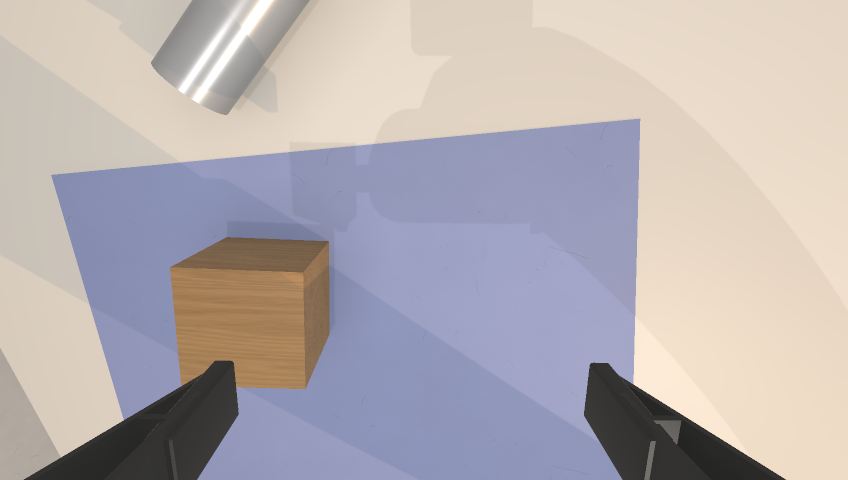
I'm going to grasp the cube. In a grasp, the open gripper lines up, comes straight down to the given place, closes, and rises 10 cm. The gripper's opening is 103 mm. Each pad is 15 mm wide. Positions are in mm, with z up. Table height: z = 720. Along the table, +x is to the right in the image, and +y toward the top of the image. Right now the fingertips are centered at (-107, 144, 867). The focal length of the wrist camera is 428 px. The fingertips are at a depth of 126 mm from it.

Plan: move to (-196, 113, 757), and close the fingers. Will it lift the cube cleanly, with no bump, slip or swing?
Yes.

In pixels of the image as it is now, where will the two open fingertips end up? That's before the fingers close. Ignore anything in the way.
(161, 326) and (347, 327)

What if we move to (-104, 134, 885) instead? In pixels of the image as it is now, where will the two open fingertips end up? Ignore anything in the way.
(222, 461) and (618, 461)

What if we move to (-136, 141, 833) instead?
(194, 341) and (472, 343)

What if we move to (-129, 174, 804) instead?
(235, 239) and (481, 241)

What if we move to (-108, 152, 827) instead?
(272, 308) and (543, 310)

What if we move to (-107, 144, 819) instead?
(284, 320) and (541, 322)
